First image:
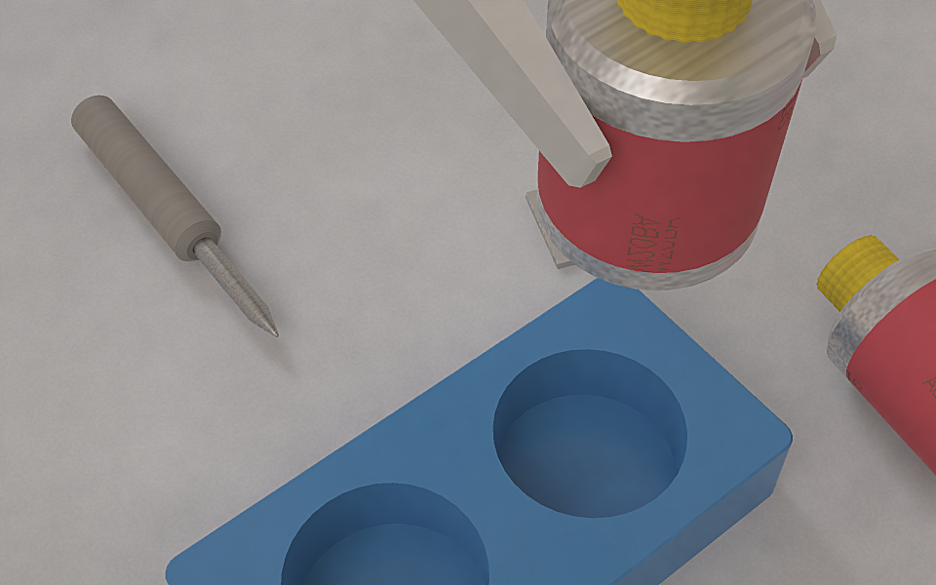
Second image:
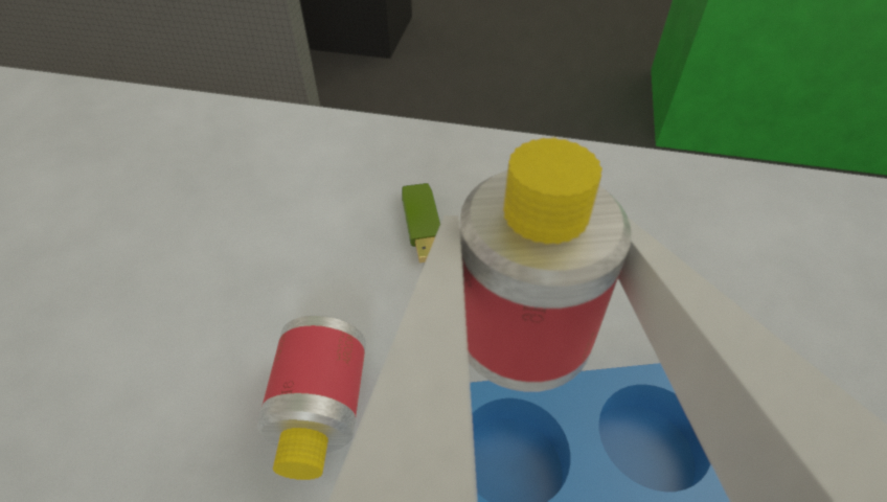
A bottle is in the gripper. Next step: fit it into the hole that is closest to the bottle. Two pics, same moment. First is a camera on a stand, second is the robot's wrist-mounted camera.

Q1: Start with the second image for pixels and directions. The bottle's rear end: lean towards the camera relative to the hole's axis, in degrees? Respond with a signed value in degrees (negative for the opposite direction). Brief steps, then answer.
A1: Leading end at x=523, y=335
50 mm back along its center line: x=551, y=184
If it were straight, that would be at x=551, y=190
The difference has a component of 5.8 px away from the camera
At about 3.59 px/mm, that's 5.8 / 3.59 = 1.6 mm
Its rear end leans asin(1.6 / 50) = 2° that way, so its leading end points towards the camera
So: -2
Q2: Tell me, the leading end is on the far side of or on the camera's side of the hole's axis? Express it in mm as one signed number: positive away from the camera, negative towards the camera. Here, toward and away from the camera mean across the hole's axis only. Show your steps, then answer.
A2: The second image: leading end at x=523, y=335, hole at x=513, y=450
The first image: leading end at x=646, y=208, hole at x=589, y=429
Let g be the gap along the axis, d the offset away from the second image's camera, and s the offset to the right in the second image
s ≈ -4.6 mm
In the second image it looks 27.4 mm out along the axis: 0.38 g + 0.93 d + 0.03 s = 27.4
In the first image it looks 34.9 mm out along the axis: 0.51 g - 0.79 d - 0.35 s = 34.9
Solving: g = 68.1 mm, d = 1.8 mm
So: +1.8
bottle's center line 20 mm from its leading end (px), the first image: x=661, y=118
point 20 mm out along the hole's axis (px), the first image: x=595, y=375
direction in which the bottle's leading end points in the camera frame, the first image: [0.01, 0.57, 0.82]
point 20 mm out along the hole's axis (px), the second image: x=519, y=426
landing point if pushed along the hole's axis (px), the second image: x=502, y=441
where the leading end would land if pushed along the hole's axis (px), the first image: x=614, y=431
